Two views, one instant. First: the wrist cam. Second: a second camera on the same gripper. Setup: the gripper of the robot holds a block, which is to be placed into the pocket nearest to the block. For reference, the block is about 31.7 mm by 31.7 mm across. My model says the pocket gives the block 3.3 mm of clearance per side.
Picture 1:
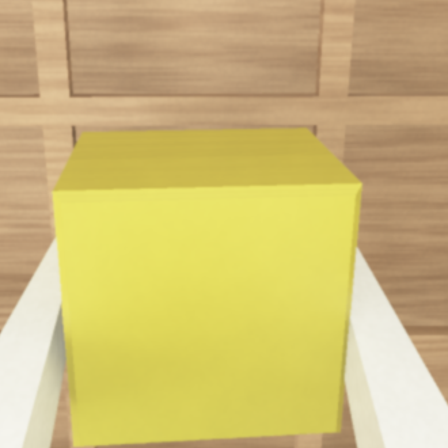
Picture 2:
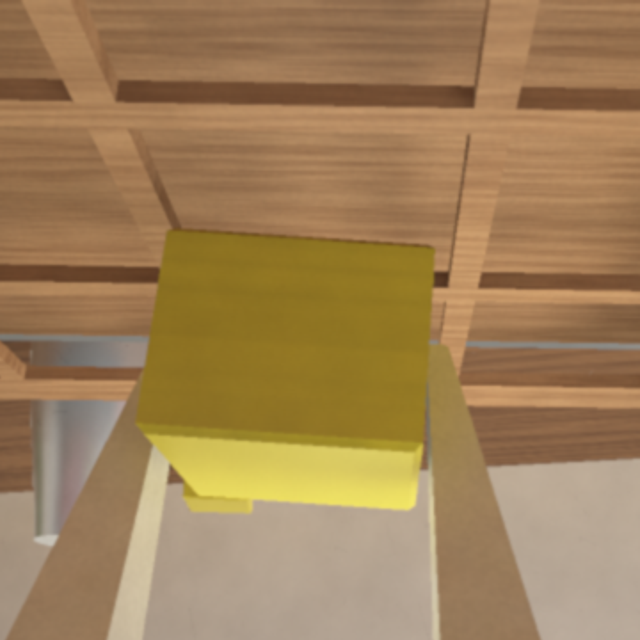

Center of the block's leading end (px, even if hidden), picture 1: [196, 230]
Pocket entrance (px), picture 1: [195, 237]
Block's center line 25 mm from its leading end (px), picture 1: [209, 323]
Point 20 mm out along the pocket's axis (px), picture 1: [195, 301]
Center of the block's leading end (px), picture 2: [312, 291]
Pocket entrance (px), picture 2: [312, 220]
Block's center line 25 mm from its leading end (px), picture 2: [293, 471]
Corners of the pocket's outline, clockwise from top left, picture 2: [127, 128], [470, 134], [448, 288], [197, 284]
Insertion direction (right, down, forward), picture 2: [0.01, -0.95, 0.30]
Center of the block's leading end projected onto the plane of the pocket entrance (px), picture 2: [314, 239]
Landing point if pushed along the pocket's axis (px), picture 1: [195, 210]
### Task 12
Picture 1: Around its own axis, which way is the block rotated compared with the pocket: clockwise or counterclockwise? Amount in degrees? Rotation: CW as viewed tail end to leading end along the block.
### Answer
0 degrees
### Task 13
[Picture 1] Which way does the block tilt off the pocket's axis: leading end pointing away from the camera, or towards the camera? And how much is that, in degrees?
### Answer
0 degrees
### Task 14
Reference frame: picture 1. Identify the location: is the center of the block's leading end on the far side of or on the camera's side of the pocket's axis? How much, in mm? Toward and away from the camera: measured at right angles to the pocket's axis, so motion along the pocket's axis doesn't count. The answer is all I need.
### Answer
Camera's side, 4.9 mm
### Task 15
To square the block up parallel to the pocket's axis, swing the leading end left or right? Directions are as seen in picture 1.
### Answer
Right
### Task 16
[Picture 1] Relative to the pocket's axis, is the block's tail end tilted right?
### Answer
Yes
